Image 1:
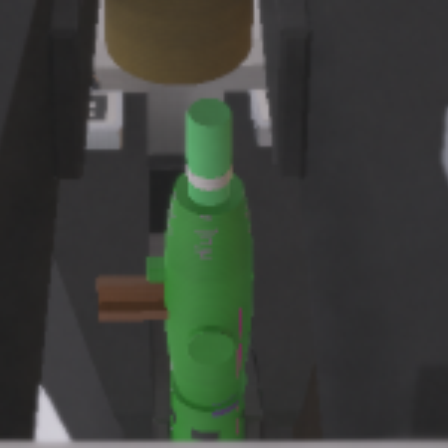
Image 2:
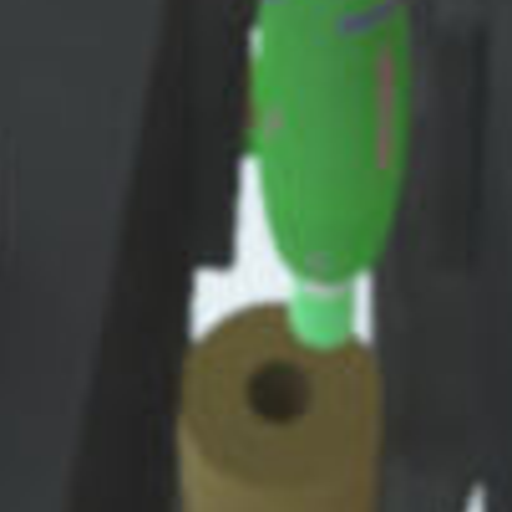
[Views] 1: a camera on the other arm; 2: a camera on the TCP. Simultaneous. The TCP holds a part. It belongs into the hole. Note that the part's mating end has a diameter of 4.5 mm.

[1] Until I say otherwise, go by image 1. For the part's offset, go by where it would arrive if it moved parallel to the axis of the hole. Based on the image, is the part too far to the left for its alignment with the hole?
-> No

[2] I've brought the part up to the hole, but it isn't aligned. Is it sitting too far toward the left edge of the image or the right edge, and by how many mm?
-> The right edge, 3.1 mm
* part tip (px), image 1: (209, 112)
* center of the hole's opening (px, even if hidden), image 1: (178, 38)
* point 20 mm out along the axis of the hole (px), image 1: (178, 193)
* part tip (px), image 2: (324, 318)
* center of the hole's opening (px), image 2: (279, 391)
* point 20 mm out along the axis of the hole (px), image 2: (278, 234)
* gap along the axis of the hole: 8.8 mm
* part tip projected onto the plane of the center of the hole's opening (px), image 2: (323, 384)
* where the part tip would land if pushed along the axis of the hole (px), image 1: (210, 41)
